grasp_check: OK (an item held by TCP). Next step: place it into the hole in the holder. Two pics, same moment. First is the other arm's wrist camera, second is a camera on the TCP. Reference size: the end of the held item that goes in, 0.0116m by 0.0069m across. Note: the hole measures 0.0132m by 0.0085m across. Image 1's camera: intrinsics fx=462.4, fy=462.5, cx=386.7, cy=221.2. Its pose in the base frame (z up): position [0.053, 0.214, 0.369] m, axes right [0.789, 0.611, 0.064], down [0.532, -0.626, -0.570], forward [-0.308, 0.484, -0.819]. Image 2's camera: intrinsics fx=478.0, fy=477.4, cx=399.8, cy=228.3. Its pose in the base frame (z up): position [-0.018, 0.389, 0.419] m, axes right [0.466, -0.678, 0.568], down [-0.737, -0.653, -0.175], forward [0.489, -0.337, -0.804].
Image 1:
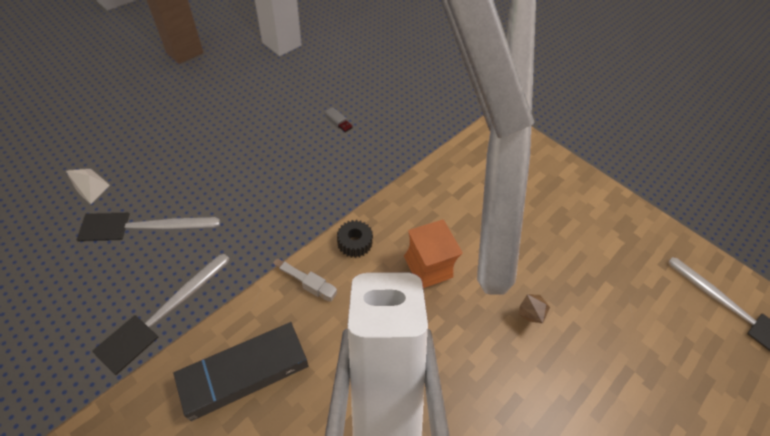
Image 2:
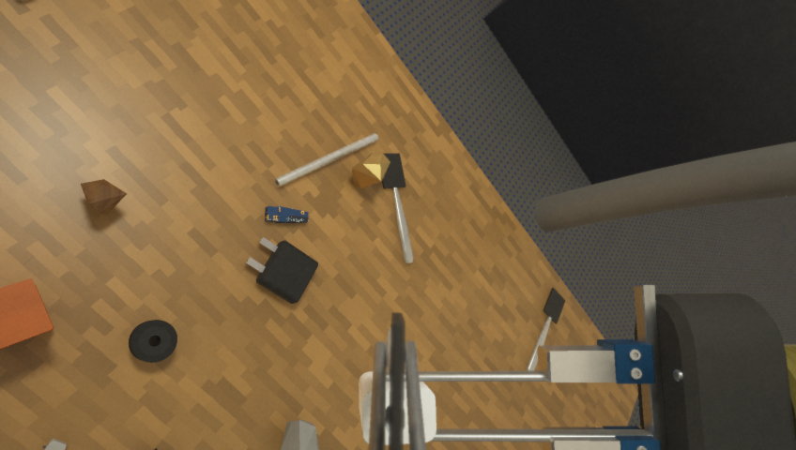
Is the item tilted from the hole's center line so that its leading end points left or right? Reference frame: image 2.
Right

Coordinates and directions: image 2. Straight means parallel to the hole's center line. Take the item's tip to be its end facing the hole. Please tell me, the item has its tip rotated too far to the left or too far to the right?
Too far to the right.

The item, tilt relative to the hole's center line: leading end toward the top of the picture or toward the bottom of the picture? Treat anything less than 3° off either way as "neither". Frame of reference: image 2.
neither

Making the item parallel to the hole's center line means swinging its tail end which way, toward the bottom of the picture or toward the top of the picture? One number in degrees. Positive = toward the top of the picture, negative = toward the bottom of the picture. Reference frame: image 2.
0

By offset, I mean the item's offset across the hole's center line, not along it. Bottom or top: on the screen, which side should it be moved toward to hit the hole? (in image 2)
bottom

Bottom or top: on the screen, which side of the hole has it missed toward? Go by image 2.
top

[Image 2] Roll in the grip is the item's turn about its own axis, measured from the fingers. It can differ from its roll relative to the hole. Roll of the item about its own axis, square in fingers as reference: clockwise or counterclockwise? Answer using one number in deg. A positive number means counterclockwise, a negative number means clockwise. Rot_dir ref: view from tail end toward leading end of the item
-2

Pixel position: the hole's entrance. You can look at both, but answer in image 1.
(384, 297)

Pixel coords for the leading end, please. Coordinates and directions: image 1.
(494, 291)

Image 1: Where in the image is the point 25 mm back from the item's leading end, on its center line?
(502, 214)

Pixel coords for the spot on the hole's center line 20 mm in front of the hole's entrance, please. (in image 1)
(384, 241)

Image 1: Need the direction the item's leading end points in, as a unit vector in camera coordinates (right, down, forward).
[0.00, 0.93, 0.36]

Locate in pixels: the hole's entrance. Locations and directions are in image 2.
(395, 418)

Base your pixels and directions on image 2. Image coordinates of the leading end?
(395, 339)

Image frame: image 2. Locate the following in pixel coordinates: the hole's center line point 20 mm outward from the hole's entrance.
(400, 432)

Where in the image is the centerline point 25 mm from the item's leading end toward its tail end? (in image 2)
(395, 345)

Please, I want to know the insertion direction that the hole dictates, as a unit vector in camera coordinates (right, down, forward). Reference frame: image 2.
[-0.12, 0.13, 0.98]

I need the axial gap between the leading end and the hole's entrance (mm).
2.4

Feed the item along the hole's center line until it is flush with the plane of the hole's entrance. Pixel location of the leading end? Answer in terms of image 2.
(394, 338)

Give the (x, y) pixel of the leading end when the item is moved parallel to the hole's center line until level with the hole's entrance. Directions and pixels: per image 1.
(494, 297)
